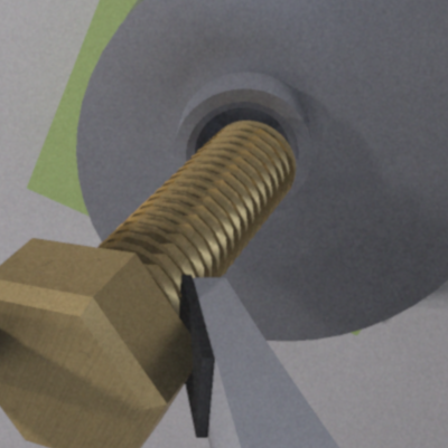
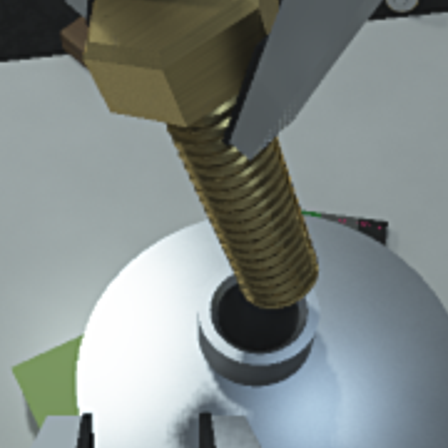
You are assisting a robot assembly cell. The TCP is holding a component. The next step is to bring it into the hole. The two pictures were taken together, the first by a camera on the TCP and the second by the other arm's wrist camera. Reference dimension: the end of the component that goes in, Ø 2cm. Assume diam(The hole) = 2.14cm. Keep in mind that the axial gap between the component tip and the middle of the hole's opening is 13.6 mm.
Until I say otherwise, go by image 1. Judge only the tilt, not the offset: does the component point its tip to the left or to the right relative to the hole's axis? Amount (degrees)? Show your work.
Tip at (252, 162)
50 mm back along its center line: (141, 284)
If it were straight, that would be at (247, 278)
The difference has a component of 107.3 px to the left
At about 6.16 px/mm, that's 107.3 / 6.16 = 17.4 mm
Its back end leans asin(17.4 / 50) = 20° that way, so its tip points to the right
Answer: 20° right

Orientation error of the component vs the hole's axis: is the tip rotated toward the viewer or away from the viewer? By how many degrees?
5° toward

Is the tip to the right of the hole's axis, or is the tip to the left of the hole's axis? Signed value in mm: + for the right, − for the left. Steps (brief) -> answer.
Tip at (252, 162), hole at (241, 155)
Gap along the axis ≈ 13.6 mm
Pushed straight in, it lands at (253, 140)
Its miss has a component of 11.1 px to the right
Scale that way ≈ 4.51 px/mm
Offset = 11.1 / 4.51 = 2.5 mm
Answer: 2.5

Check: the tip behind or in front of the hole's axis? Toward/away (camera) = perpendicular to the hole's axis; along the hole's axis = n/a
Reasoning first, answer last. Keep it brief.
Image 1: tip at (252, 162), hole at (241, 155)
Image 2: tip at (280, 277), hole at (258, 310)
Let g be the gap along the axis, d the offset away from image 1's camera, and s the offset to the right in image 1
s ≈ 2.5 mm
In image 1 it looks 1.4 mm out along the axis: 0.36 g + 0.93 d - 0.02 s = 1.4
In image 2 it looks 8.4 mm out along the axis: 0.49 g - 0.76 d - 0.43 s = 8.4
Solving: g = 13.6 mm, d = -3.7 mm
Answer: In front
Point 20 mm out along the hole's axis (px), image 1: (238, 190)
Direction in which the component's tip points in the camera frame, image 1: [0.52, -0.51, 0.68]
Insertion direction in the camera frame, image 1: [0.20, -0.50, 0.85]
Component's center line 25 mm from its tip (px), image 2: (252, 206)
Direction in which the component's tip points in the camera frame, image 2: [0.37, 0.48, 0.79]
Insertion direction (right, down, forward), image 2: [0.05, 0.37, 0.93]
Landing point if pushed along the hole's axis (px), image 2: (275, 305)
